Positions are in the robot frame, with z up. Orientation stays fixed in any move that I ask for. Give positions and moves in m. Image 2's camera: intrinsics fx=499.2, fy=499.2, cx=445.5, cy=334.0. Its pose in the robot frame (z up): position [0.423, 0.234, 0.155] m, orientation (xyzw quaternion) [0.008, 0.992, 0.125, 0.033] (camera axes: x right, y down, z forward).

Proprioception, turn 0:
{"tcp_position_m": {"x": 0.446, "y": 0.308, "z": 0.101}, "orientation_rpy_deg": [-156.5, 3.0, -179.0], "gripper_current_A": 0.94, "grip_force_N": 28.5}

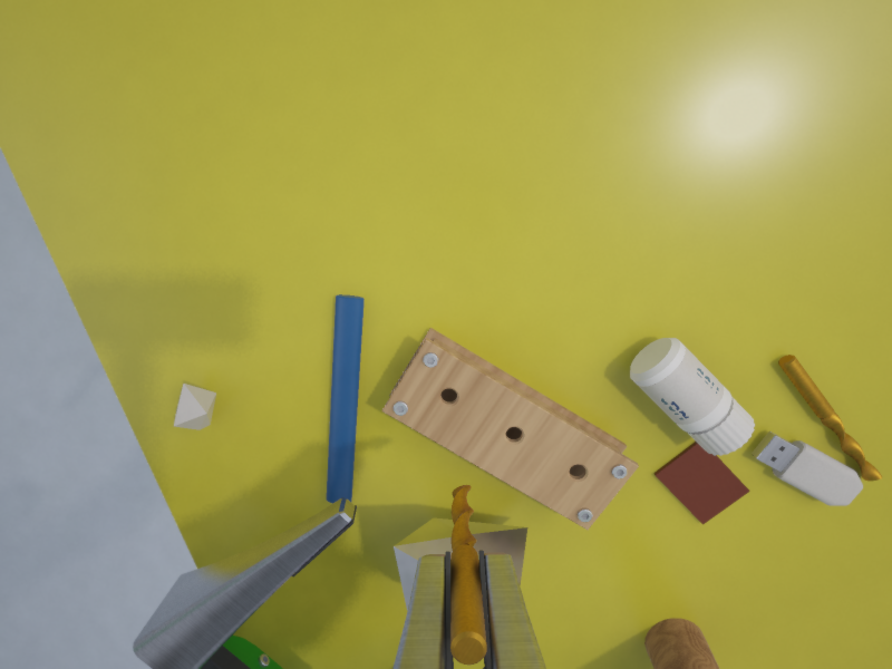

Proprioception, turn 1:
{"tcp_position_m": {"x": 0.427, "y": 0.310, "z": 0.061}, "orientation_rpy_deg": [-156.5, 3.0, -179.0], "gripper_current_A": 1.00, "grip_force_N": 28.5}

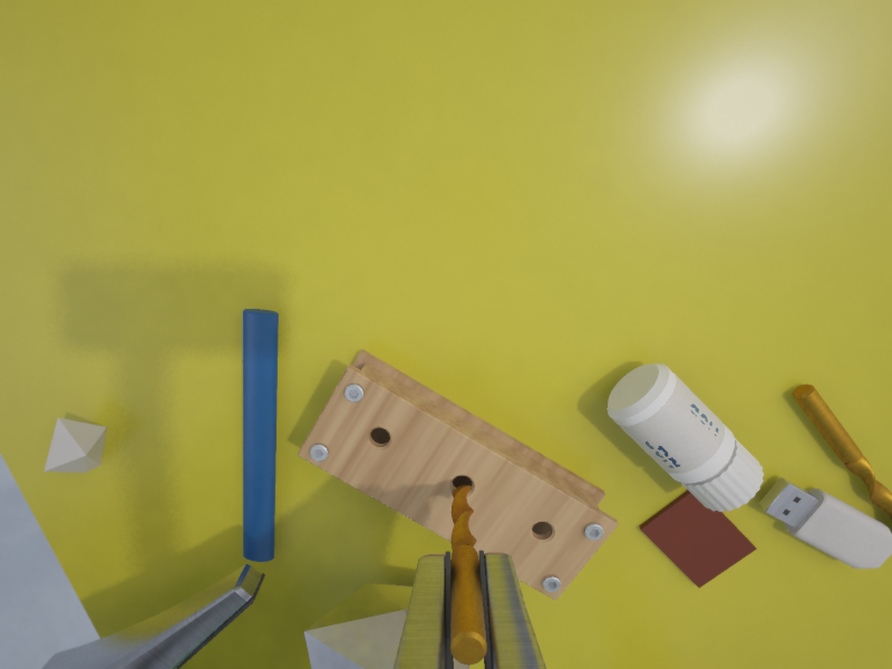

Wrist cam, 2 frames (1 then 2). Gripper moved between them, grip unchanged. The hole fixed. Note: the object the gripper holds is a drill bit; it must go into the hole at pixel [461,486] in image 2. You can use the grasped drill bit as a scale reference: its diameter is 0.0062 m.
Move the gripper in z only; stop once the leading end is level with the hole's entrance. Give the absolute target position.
{"x": 0.427, "y": 0.310, "z": 0.059}
